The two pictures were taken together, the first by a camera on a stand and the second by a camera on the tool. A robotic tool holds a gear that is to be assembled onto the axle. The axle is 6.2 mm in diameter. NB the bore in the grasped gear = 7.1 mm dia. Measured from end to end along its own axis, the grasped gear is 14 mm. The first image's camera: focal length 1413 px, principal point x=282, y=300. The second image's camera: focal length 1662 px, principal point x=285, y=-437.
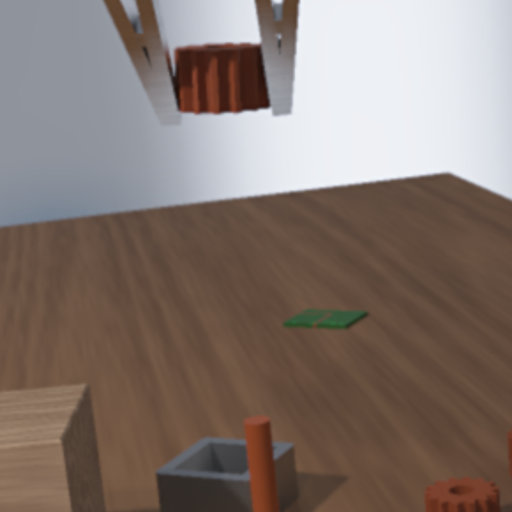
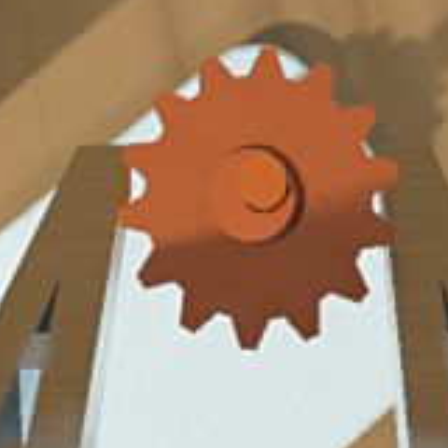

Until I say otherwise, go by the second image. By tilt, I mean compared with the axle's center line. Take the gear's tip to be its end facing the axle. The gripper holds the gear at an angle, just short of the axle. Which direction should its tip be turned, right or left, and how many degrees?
Right, 3 degrees
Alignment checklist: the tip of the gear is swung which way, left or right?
left
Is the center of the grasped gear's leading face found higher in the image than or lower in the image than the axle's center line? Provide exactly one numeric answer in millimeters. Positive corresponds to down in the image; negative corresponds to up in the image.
2.7
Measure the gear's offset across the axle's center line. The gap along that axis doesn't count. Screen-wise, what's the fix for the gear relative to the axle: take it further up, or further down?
Take it further up on the screen.
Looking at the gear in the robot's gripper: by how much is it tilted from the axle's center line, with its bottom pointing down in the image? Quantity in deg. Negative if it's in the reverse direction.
-1
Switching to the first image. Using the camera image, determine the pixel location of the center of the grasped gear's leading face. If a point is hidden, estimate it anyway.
x=224, y=108
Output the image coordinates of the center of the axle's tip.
x=256, y=420
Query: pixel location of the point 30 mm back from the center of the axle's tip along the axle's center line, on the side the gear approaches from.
x=244, y=296
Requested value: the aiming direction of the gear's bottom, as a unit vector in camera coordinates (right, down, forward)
[0.04, 0.97, 0.25]
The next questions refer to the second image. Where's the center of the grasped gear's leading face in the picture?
x=251, y=194
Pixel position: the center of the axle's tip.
x=261, y=180
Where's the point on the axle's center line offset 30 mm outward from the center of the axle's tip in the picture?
x=257, y=173
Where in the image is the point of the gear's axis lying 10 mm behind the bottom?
x=257, y=194
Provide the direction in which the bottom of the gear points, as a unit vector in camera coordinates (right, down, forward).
[-0.06, 0.35, 0.93]
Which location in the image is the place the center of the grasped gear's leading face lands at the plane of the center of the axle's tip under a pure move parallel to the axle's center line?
x=263, y=204
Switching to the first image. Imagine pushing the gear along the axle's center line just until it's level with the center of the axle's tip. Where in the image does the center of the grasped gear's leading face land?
x=257, y=423
